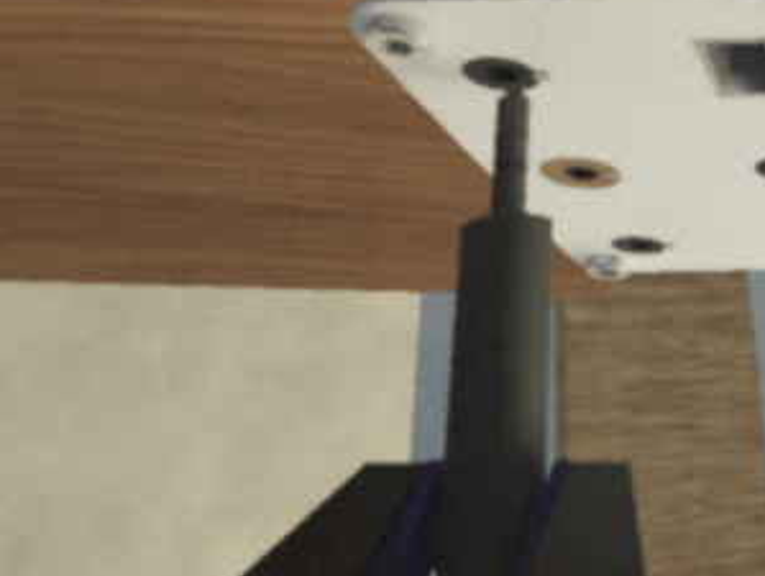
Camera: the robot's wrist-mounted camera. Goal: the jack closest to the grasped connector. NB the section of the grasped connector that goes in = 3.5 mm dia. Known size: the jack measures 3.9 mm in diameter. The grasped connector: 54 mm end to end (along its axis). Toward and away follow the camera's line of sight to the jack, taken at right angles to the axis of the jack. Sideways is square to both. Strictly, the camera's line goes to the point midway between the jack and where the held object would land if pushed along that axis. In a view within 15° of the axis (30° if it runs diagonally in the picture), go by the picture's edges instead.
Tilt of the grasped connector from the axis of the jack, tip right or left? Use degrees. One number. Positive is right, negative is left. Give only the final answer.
-11
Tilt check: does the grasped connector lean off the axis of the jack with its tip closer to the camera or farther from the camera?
closer
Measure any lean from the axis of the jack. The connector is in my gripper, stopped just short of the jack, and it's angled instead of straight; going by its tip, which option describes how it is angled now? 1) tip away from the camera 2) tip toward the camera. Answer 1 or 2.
2
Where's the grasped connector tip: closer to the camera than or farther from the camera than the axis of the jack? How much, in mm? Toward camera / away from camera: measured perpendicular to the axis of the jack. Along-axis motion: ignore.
0.9 mm farther
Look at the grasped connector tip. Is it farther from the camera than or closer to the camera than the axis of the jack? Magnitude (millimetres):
0.9 mm farther
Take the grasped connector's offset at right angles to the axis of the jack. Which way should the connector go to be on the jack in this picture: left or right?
left
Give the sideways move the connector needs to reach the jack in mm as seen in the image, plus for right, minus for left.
-1.9 mm
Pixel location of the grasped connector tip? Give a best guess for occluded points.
(513, 95)
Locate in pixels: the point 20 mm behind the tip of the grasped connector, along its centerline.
(504, 285)
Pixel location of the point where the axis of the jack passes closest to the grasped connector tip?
(497, 89)
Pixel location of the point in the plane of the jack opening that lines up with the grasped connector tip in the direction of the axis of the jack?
(517, 81)
